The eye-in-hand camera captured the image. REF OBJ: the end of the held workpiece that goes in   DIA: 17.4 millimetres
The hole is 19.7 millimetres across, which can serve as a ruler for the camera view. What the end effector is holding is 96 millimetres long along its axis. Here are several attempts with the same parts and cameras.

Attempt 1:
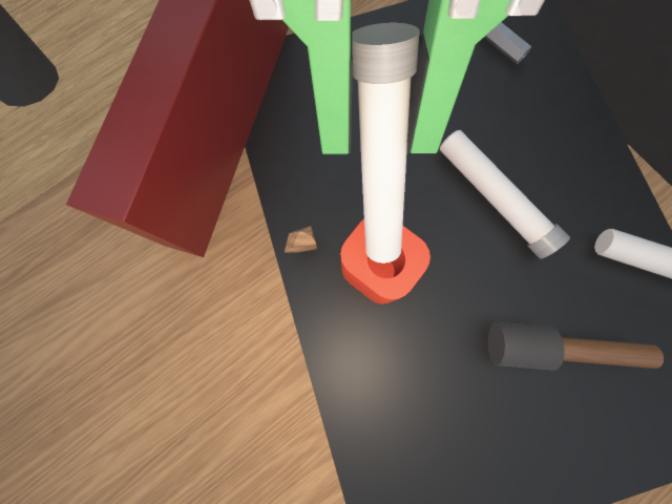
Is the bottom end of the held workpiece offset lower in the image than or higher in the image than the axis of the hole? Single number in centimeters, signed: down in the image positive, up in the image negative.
-0.31
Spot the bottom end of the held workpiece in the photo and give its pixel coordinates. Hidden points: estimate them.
(383, 251)

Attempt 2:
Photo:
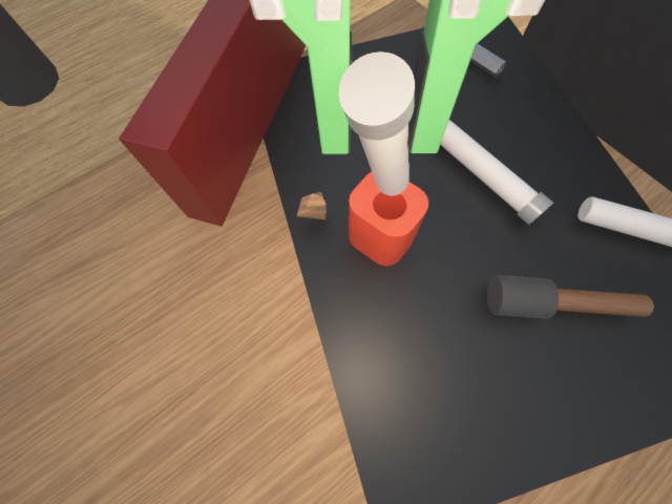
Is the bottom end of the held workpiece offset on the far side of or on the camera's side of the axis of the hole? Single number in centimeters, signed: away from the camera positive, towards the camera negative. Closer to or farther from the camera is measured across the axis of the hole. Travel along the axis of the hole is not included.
0.50
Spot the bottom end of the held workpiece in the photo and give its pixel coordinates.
(392, 180)

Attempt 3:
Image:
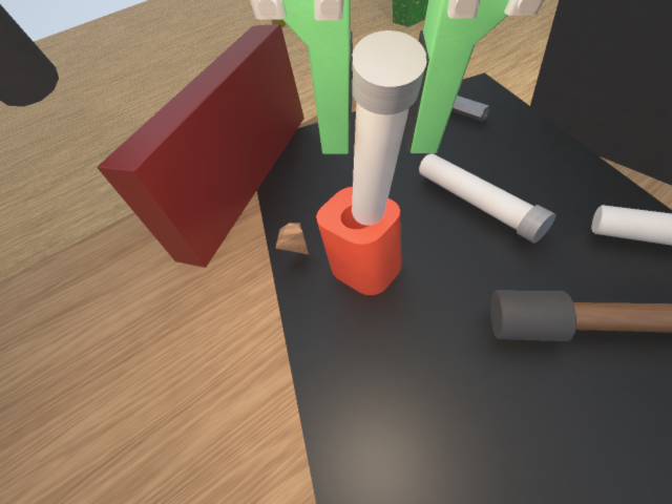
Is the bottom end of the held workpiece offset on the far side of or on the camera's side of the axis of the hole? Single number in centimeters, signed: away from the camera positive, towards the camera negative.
-0.11
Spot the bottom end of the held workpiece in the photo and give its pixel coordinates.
(368, 211)

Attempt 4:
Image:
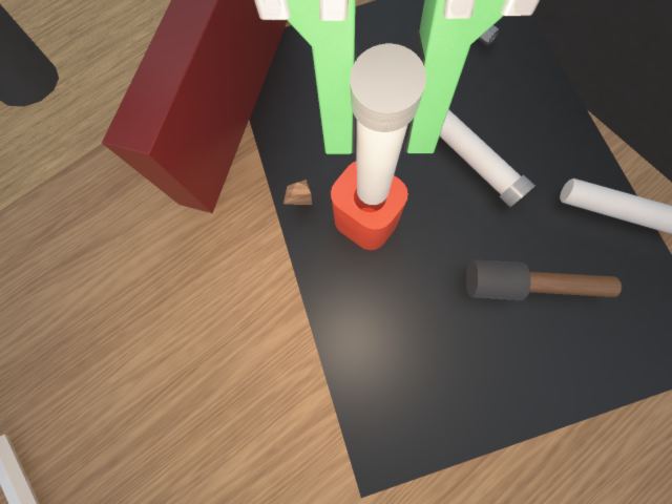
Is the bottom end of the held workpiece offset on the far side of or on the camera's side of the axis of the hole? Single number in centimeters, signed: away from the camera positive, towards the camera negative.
-0.41
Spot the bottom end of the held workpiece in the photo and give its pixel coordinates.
(372, 189)

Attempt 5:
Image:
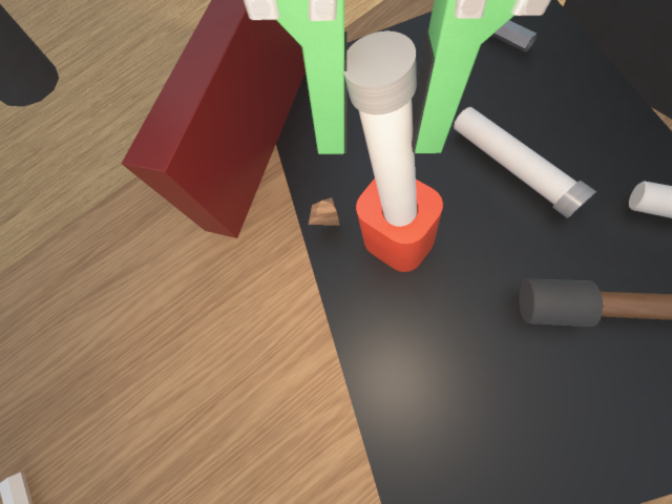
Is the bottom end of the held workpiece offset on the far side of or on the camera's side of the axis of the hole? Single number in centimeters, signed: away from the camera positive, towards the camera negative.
-0.30
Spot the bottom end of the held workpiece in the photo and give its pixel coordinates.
(400, 212)

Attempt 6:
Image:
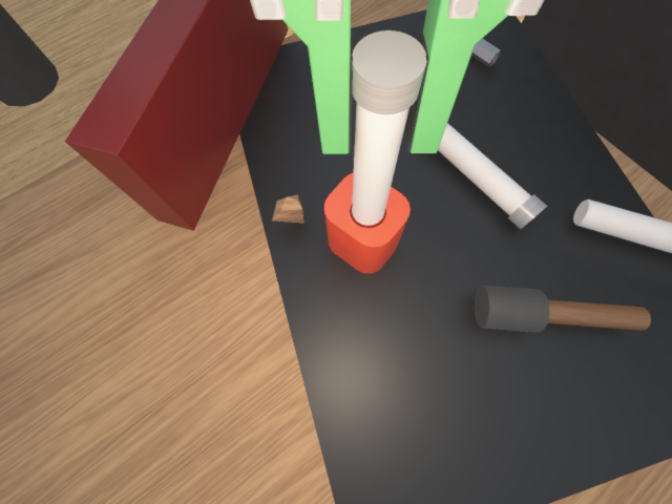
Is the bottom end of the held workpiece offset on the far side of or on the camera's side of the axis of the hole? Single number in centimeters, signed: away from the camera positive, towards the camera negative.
0.00
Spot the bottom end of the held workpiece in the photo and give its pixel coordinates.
(368, 211)
